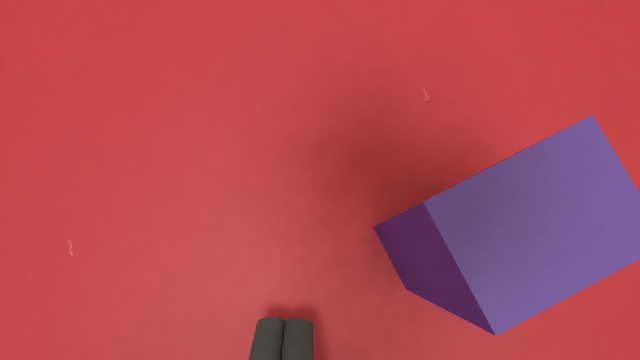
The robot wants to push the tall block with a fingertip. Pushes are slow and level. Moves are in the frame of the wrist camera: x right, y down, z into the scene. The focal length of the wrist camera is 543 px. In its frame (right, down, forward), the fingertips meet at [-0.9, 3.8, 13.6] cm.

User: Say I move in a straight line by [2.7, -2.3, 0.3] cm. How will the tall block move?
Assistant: It slides, and turns clockwise by about 15° (seen from above).
